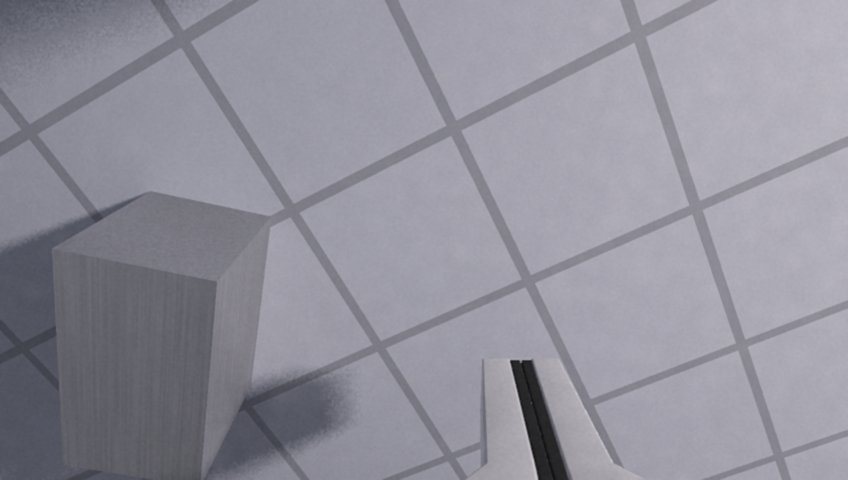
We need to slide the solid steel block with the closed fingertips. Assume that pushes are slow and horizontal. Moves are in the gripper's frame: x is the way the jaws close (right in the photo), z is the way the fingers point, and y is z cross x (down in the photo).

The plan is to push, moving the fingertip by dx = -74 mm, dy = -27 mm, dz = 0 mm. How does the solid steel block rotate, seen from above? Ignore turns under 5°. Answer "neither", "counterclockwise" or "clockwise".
counterclockwise
